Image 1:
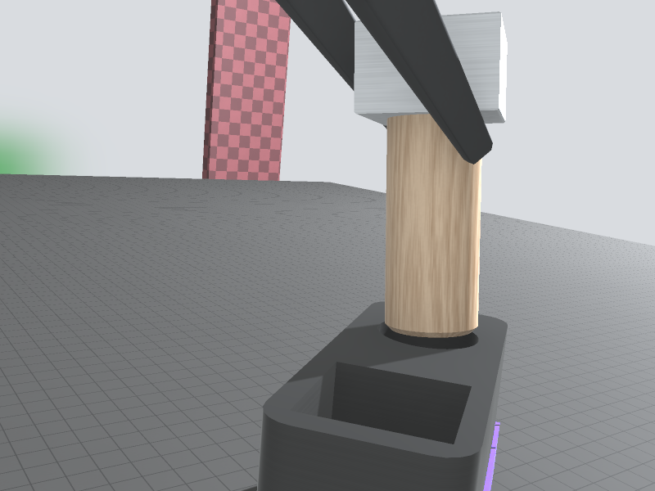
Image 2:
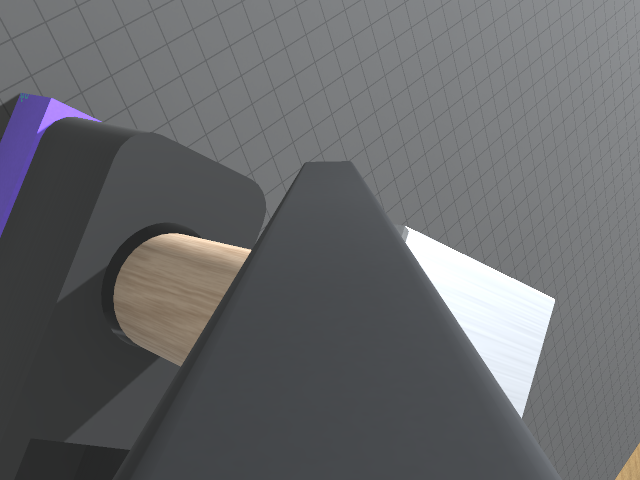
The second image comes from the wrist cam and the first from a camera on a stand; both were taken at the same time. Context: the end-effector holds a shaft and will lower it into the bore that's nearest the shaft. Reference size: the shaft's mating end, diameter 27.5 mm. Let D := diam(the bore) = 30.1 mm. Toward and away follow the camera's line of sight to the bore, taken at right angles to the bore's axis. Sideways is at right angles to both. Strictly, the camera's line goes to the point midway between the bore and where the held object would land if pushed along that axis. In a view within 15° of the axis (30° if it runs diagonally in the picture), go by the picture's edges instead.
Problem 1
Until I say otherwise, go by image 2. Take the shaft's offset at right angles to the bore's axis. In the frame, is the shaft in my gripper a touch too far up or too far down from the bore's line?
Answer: down
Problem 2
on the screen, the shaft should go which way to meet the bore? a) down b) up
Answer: b
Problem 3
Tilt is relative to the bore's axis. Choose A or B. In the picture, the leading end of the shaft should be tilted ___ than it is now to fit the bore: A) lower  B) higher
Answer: B
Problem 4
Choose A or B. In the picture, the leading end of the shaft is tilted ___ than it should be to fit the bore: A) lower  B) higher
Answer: A
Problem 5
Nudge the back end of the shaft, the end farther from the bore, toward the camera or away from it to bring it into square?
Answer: Away from it
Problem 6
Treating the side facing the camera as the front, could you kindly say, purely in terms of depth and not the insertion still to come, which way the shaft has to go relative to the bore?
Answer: Toward the front
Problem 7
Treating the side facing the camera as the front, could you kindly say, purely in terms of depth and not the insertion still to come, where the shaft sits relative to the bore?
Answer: Behind it
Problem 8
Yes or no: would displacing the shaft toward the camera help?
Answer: Yes
